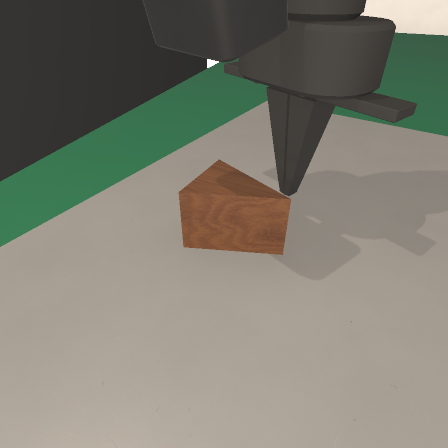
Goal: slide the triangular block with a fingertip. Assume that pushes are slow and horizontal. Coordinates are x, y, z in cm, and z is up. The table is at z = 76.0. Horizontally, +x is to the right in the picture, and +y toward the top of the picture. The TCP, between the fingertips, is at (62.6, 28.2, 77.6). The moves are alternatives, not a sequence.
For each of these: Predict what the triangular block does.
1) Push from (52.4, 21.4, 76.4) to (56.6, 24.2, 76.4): It slides, and turns clockwise by about 10° (seen from above).
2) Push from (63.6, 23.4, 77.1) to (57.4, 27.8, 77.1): It slides, and turns counterclockwise by about 10° (seen from above).
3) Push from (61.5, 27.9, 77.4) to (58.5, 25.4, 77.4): It slides along with almost no turn.
